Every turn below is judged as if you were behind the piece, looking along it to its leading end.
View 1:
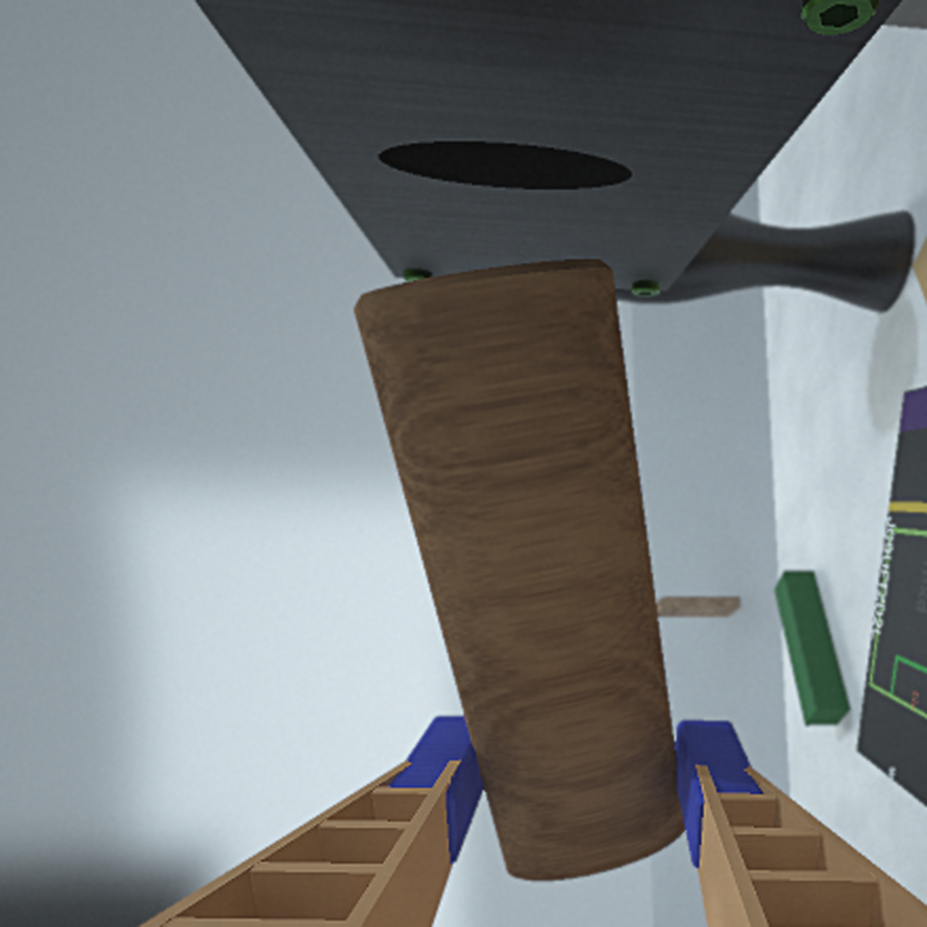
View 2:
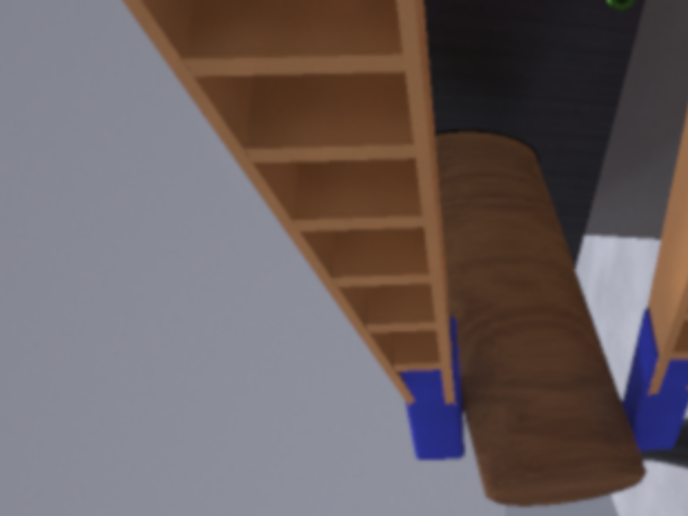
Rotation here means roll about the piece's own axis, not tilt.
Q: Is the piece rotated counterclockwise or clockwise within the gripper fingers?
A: Clockwise
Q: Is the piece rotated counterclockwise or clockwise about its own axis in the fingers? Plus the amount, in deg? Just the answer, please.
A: Clockwise, 12 degrees
